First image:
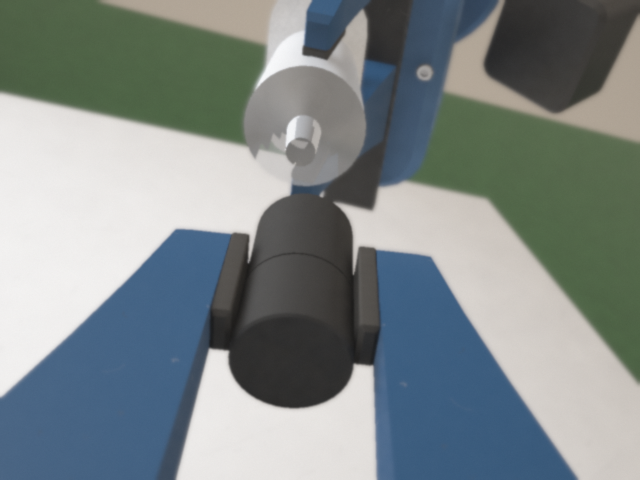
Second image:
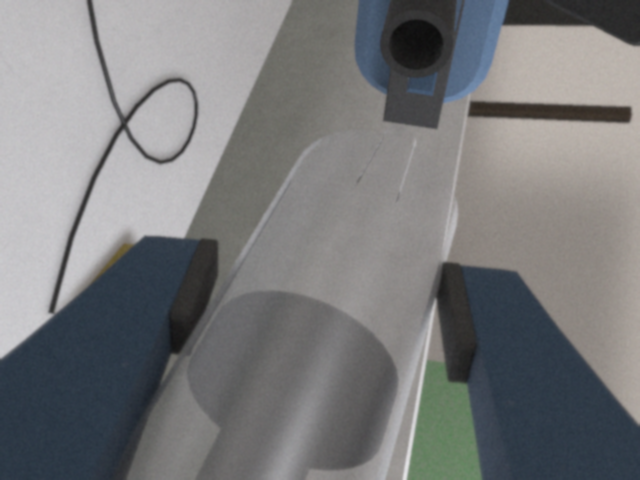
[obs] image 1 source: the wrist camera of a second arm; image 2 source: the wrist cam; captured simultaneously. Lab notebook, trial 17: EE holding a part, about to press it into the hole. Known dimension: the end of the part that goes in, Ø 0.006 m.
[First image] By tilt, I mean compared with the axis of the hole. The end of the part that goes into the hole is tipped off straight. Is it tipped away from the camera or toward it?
toward
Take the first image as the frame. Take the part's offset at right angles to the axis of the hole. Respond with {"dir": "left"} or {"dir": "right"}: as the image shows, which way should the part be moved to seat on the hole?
{"dir": "right"}
